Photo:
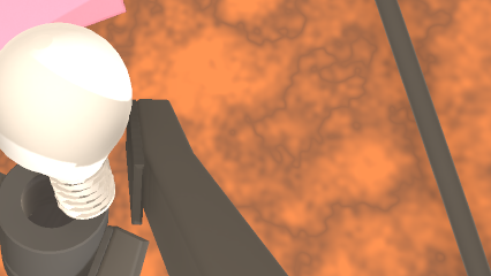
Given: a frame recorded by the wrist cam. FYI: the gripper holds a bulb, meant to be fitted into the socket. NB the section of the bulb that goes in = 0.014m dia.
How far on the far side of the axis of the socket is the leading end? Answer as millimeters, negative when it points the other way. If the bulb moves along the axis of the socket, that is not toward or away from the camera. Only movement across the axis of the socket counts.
-0.6

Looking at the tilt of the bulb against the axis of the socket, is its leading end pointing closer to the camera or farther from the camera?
closer

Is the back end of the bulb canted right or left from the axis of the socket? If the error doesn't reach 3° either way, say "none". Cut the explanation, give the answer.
left

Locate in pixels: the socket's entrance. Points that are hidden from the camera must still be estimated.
[52, 198]

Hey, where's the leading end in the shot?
[86, 194]

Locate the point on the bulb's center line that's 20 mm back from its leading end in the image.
[69, 135]

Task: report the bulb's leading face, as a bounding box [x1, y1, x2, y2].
[58, 170, 115, 220]

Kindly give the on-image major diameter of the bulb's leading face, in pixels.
59

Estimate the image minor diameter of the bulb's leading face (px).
48

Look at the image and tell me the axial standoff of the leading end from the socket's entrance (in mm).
2.1

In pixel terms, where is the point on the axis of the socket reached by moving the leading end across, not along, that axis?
[52, 193]

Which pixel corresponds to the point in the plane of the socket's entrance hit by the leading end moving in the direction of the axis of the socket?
[86, 199]

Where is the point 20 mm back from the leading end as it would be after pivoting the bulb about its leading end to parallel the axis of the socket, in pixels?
[88, 141]
